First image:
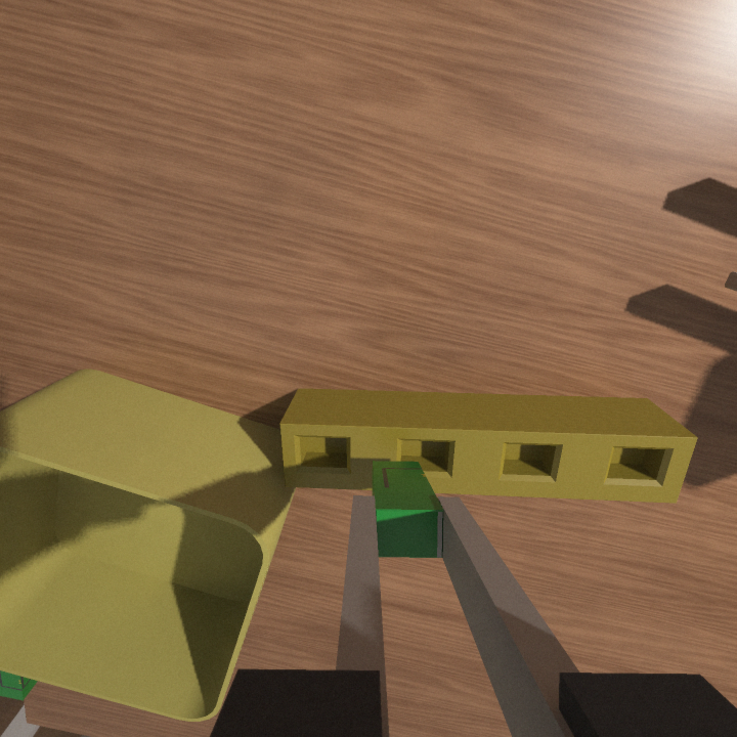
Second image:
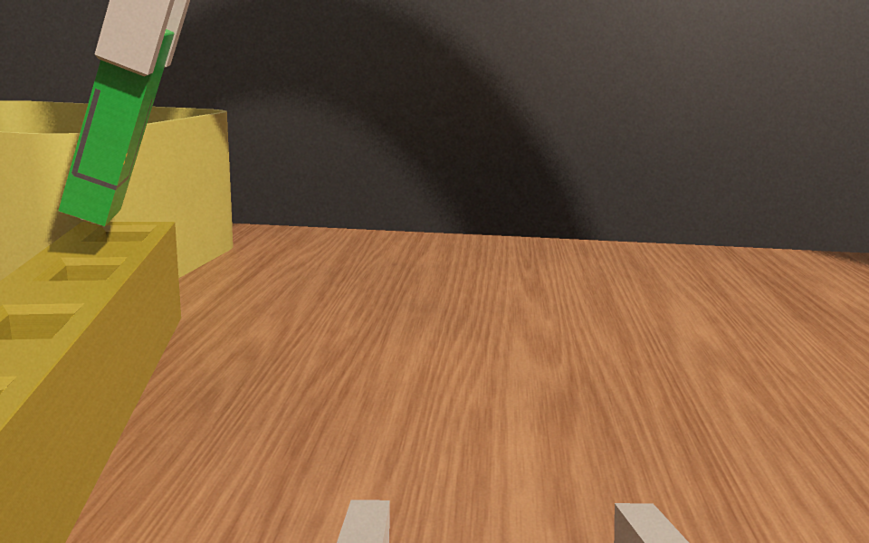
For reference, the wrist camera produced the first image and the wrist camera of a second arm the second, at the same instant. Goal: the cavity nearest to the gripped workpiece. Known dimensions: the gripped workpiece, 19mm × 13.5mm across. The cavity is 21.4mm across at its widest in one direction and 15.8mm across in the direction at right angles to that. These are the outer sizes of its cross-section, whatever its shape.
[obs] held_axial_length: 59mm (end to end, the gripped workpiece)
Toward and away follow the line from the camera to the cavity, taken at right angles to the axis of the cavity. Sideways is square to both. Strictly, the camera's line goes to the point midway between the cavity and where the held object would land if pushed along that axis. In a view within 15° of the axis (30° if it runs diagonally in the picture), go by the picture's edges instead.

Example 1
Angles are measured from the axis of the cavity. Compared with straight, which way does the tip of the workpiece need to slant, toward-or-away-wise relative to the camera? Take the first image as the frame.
Toward the camera
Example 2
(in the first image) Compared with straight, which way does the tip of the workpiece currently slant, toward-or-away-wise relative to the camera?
Away from the camera
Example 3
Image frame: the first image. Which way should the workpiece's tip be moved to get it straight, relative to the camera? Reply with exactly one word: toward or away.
toward
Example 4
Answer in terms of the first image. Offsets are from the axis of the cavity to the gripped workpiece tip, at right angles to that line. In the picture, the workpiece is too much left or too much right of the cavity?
Too much left
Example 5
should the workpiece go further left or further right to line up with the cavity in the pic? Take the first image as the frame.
further right
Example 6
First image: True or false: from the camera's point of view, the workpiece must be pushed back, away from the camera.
True
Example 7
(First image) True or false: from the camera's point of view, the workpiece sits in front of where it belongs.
True
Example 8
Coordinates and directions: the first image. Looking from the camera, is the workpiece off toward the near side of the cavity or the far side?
Near side
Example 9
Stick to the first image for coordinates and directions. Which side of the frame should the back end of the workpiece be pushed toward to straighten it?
Left
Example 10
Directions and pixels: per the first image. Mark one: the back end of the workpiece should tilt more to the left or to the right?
left
